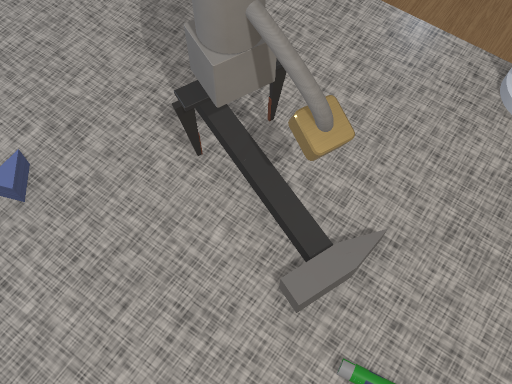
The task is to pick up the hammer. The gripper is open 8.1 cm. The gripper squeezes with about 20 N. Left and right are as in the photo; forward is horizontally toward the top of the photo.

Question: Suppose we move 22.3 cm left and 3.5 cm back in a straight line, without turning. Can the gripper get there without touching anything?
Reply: No
